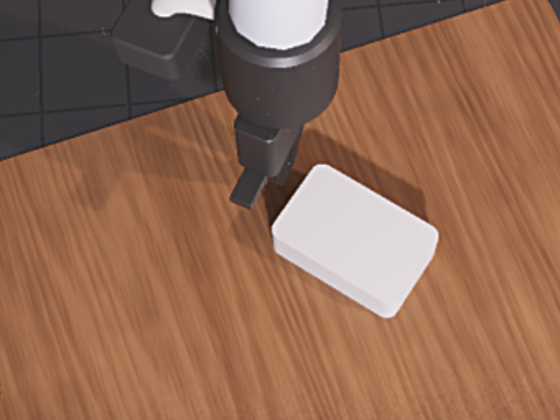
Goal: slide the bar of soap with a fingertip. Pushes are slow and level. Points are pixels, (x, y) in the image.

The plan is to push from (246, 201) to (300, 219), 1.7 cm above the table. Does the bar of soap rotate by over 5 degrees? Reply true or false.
false
